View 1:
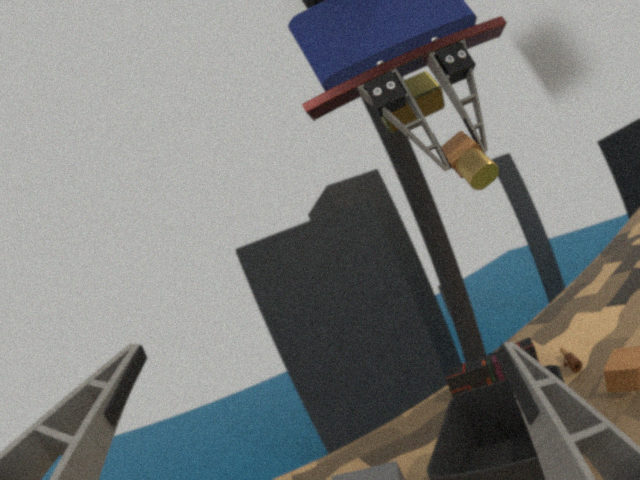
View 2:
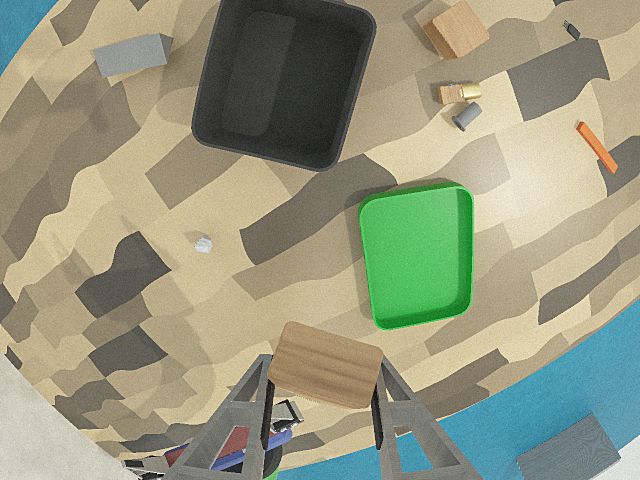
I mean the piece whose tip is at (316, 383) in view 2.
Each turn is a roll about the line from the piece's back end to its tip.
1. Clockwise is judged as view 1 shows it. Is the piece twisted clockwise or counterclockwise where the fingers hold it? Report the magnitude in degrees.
counterclockwise, 18°

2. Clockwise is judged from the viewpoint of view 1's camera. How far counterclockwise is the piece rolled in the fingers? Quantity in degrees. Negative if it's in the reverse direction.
+18

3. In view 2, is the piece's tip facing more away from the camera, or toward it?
away

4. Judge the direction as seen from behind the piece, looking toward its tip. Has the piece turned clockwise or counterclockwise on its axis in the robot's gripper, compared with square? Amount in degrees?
clockwise, 18°
